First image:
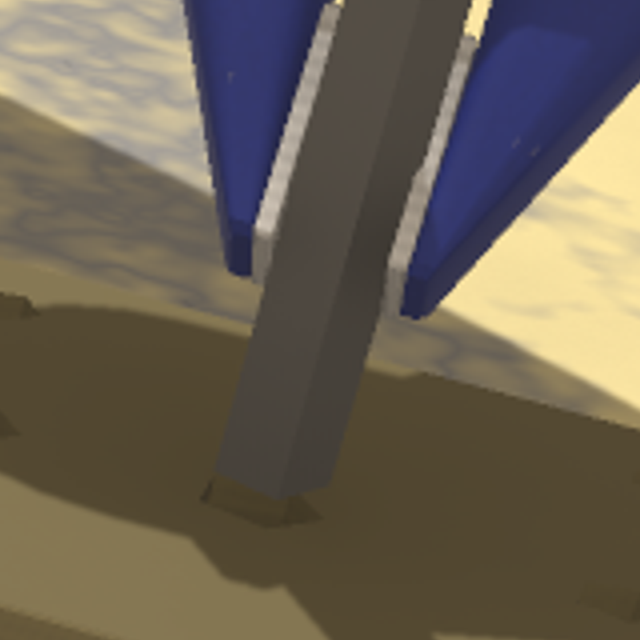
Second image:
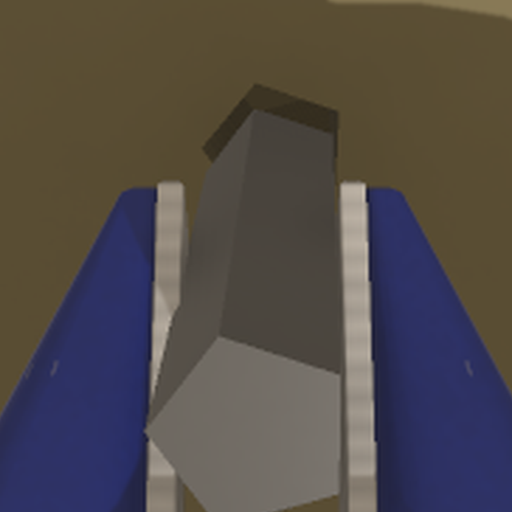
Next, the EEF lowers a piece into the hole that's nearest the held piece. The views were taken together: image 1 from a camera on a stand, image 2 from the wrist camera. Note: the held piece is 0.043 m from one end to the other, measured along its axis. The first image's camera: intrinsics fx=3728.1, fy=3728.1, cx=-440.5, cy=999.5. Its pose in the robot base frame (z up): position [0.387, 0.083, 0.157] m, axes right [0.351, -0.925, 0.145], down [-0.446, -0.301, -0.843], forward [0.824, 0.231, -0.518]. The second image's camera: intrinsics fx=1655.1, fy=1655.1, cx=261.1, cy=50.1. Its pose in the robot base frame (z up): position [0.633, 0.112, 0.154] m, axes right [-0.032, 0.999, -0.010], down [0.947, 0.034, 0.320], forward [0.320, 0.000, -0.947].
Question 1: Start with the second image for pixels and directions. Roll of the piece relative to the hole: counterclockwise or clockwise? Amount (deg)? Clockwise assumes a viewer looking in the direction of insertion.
2° counterclockwise

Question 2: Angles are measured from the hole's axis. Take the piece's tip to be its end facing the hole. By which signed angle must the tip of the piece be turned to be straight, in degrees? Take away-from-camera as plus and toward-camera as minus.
-7°

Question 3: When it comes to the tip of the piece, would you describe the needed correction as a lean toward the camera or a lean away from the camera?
Toward

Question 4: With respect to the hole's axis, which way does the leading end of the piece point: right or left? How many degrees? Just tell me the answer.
1° right

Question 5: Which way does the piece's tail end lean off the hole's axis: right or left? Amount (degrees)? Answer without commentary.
1° left
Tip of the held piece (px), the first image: (269, 468)
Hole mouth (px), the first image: (259, 501)
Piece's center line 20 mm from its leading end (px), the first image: (331, 249)
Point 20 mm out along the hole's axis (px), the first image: (320, 273)
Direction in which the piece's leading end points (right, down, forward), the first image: [-0.13, 0.78, 0.62]
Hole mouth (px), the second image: (276, 150)
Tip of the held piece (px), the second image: (275, 173)
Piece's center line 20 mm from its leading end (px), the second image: (267, 265)
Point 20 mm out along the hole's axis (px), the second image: (275, 271)
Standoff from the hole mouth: 2.7 mm
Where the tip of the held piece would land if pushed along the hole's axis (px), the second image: (275, 159)
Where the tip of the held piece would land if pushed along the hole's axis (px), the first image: (261, 499)

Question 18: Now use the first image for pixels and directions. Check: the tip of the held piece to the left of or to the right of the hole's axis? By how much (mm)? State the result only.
0.1 mm right
